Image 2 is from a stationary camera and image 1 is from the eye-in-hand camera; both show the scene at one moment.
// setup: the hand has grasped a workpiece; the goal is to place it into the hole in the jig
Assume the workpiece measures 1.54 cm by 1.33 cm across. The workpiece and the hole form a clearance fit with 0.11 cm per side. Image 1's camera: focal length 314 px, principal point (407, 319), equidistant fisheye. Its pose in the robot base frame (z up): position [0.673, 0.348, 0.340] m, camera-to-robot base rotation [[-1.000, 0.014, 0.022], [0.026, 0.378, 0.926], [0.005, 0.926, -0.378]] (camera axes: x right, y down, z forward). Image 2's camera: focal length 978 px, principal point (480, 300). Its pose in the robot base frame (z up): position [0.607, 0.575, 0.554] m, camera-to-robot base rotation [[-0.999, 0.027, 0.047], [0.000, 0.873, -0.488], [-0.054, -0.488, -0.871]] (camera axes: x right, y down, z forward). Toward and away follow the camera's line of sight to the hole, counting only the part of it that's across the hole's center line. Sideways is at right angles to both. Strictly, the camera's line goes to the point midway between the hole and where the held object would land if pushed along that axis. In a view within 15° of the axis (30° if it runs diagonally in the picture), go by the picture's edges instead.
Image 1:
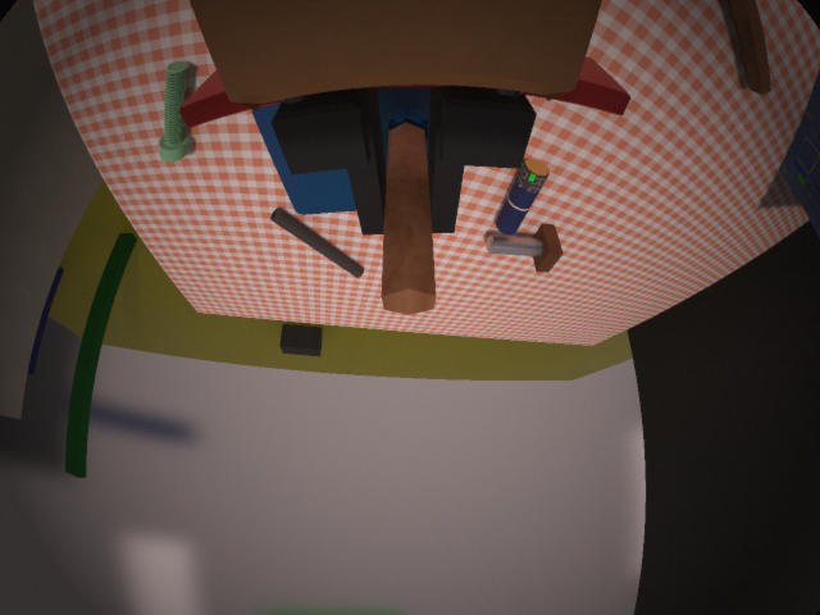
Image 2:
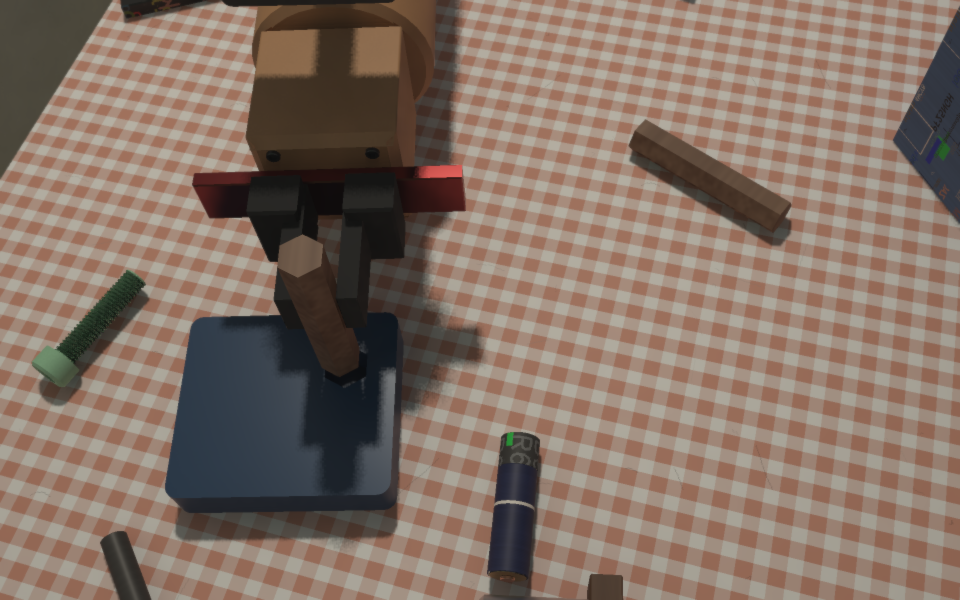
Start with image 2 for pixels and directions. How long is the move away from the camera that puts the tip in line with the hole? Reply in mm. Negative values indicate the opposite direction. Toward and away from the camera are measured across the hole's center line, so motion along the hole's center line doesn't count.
0

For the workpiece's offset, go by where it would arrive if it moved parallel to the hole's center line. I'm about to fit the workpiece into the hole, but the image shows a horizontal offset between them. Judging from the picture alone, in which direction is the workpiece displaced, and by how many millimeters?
Left, 1 mm.

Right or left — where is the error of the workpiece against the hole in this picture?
Left
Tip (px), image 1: (406, 138)
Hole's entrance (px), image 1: (408, 129)
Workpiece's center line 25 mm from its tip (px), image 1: (407, 179)
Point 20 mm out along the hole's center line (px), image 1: (409, 158)
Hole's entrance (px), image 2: (346, 366)
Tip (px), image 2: (340, 358)
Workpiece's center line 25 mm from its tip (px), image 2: (328, 326)
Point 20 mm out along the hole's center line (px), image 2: (336, 341)
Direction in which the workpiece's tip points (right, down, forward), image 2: [0.05, 0.49, 0.87]
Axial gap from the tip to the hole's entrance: 7 mm
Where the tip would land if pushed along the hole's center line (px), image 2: (344, 366)
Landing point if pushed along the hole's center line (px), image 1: (406, 129)
